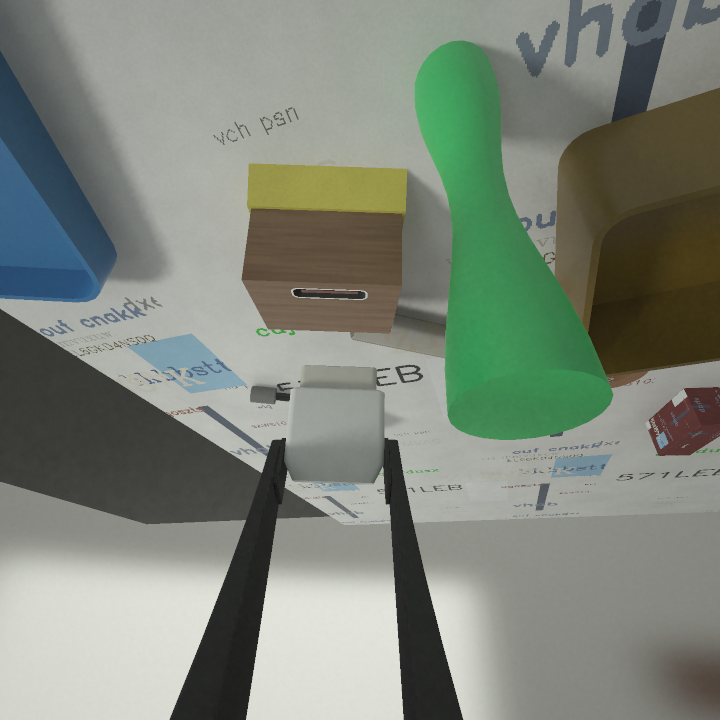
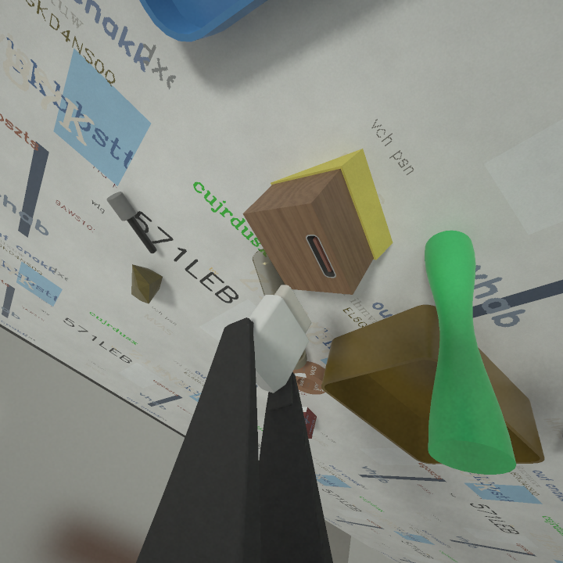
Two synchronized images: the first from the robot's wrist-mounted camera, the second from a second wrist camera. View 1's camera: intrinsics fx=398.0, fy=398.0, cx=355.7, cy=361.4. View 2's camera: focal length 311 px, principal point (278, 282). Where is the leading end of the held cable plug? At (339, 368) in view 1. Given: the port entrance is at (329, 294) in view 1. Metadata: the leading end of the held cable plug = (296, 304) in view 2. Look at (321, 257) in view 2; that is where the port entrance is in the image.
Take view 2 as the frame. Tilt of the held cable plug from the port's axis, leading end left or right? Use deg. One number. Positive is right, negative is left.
-2.2
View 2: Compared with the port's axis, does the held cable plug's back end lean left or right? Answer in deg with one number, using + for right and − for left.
+2.2
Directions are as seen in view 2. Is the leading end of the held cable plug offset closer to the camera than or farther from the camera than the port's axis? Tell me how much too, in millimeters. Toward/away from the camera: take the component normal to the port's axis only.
Farther, 3.7 mm
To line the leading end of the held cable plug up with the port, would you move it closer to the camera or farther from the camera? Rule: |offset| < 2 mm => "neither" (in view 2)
Closer
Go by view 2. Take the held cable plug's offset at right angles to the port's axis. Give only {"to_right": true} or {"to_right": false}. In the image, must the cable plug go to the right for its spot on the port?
{"to_right": false}
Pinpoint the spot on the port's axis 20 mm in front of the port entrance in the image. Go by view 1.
(326, 344)
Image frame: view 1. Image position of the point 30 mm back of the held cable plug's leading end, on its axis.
(334, 455)
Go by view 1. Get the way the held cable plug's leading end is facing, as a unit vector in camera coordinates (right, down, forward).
[0.03, -0.94, 0.35]
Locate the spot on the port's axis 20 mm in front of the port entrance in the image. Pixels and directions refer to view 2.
(302, 284)
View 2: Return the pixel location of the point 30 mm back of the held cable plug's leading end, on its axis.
(264, 356)
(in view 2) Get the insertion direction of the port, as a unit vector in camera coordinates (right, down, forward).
[0.53, -0.69, 0.50]
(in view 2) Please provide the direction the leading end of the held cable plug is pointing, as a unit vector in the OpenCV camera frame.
[0.48, -0.69, 0.54]
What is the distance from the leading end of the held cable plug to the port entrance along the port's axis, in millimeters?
28.8 mm
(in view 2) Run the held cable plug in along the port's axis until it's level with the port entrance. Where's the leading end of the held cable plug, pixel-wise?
(324, 264)
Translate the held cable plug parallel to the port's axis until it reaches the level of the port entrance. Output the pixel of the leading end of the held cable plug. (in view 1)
(342, 295)
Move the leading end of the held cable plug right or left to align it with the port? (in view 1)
Left
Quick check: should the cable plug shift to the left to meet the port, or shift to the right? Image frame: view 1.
It should shift to the left.
